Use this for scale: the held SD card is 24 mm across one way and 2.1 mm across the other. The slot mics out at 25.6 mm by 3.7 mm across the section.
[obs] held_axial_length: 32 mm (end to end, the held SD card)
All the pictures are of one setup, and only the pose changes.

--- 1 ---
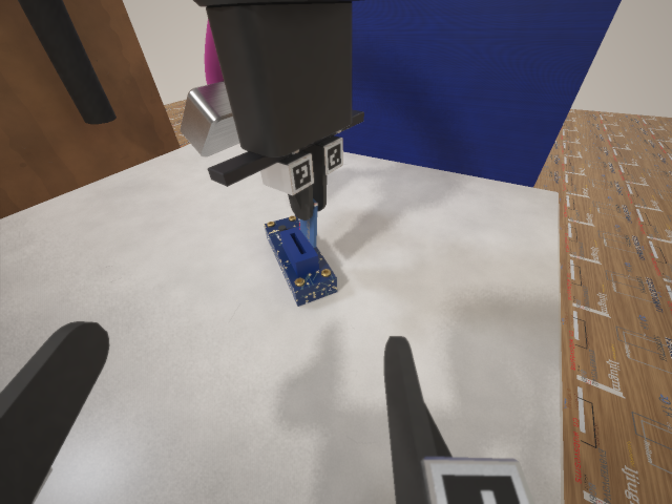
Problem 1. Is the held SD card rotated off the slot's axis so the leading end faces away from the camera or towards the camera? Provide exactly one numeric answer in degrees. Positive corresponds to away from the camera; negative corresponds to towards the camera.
-3.4

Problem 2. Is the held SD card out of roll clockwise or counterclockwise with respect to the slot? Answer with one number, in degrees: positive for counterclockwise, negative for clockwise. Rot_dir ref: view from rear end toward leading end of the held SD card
+2.6

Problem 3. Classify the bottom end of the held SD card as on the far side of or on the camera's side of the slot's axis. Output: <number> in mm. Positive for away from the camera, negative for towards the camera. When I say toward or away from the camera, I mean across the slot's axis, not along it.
-4.7

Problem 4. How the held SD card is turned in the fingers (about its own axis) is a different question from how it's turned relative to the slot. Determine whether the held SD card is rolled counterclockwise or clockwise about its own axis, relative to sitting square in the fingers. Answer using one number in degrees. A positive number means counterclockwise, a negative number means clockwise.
-25.7
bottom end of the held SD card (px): [307, 238]
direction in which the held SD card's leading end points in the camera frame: [-0.06, 0.80, 0.59]

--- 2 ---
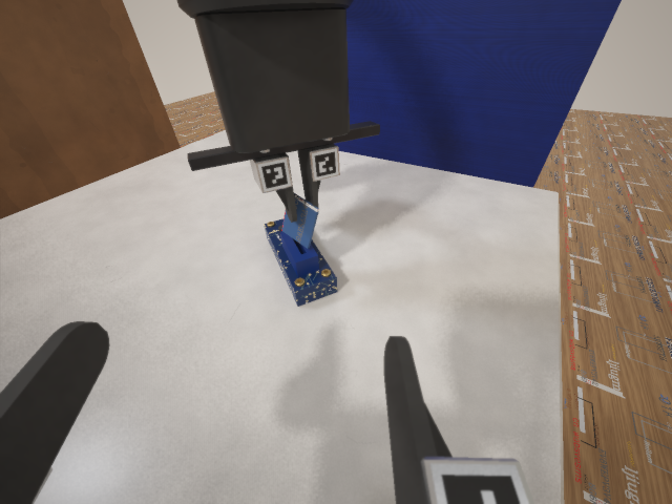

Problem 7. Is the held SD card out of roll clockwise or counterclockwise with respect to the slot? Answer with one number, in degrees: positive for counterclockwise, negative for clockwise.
+29.9

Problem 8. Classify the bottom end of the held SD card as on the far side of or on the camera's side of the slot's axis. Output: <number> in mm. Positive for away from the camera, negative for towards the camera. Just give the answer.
-1.6

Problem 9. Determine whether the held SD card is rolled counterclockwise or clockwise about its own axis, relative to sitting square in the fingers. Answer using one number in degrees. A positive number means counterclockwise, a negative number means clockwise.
+29.0
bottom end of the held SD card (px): [295, 239]
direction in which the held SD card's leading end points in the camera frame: [-0.26, 0.74, 0.62]

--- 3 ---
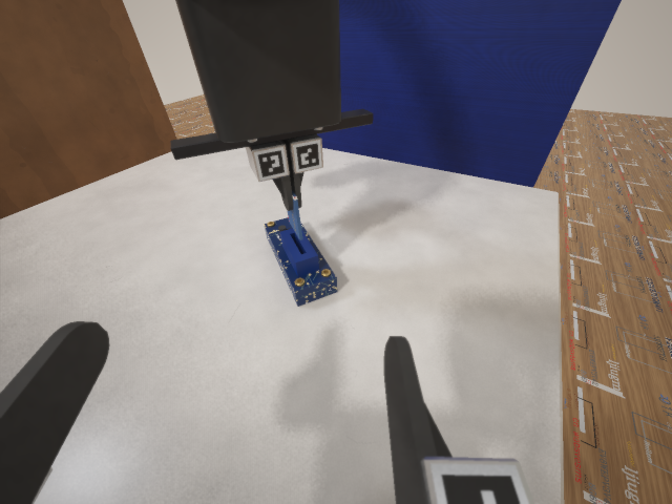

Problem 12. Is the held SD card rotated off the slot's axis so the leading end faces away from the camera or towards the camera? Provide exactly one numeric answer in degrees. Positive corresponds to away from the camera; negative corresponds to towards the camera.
0.0

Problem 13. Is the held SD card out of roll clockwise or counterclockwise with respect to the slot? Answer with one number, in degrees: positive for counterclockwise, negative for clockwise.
0.0

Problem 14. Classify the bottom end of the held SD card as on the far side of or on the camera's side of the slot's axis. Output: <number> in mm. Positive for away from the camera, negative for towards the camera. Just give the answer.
0.0

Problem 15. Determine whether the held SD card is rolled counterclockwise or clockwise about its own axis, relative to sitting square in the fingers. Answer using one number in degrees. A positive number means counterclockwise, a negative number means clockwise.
0.0
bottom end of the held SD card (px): [295, 230]
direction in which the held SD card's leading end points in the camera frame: [0.03, 0.76, 0.65]

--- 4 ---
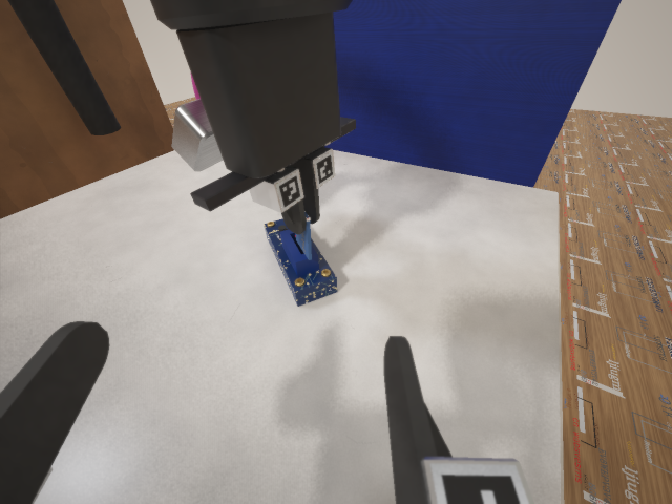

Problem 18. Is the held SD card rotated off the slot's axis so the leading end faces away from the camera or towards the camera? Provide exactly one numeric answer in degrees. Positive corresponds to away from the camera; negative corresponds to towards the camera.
-0.7

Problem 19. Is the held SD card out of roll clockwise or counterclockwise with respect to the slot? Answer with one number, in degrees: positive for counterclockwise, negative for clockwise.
+1.4

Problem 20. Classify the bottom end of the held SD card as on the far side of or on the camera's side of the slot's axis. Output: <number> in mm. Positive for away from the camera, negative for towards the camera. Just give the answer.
-11.4

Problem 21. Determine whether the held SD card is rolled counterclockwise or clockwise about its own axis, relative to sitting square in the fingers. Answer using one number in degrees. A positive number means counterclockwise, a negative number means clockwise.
-26.4
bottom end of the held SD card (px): [303, 249]
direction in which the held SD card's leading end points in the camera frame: [-0.02, 0.77, 0.64]

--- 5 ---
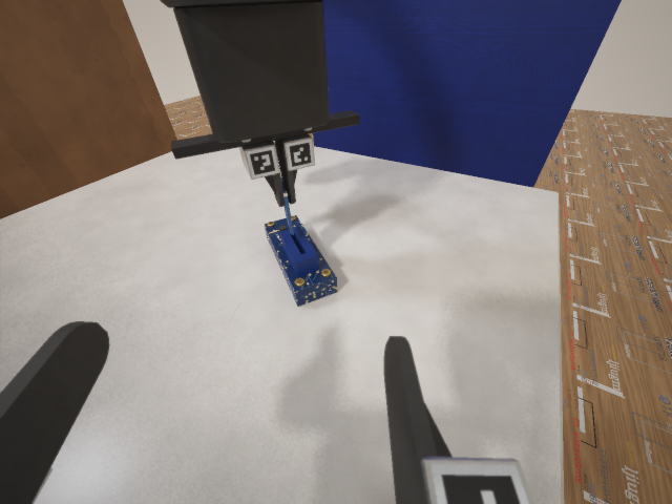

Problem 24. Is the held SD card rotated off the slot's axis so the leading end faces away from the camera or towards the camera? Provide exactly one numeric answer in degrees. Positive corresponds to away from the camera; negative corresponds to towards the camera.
0.0

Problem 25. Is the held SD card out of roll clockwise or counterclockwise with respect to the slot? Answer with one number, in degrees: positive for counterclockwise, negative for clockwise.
-8.3

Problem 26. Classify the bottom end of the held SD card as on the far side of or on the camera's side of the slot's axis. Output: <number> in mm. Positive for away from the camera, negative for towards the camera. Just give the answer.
+12.8

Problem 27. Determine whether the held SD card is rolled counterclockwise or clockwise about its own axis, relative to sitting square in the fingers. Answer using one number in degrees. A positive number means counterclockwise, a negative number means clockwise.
-8.3
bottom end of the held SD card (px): [289, 225]
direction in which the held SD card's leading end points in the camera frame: [0.04, 0.75, 0.66]

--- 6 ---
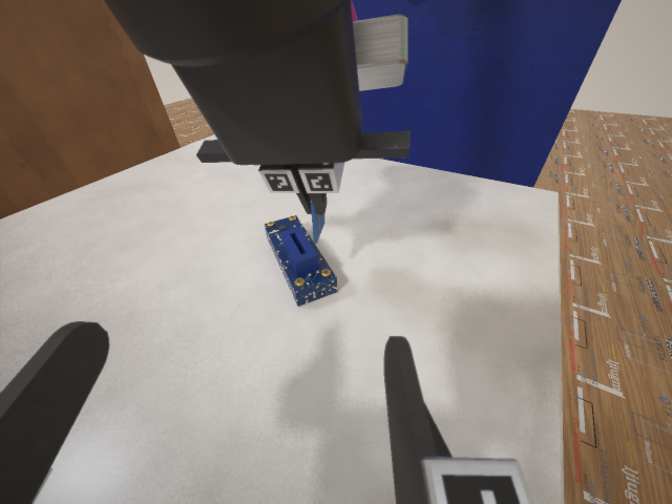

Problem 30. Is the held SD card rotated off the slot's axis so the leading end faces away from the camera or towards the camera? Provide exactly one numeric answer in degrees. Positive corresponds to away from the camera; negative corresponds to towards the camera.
-0.3

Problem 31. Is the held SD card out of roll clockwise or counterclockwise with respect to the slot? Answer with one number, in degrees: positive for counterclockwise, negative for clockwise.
-35.5

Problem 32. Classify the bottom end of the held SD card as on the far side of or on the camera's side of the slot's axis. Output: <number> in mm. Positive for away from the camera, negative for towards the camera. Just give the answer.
-5.5

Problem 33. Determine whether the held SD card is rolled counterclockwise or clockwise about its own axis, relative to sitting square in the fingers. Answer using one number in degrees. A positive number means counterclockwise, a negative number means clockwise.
+0.8
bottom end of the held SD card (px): [319, 232]
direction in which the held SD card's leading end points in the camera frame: [0.01, 0.76, 0.65]
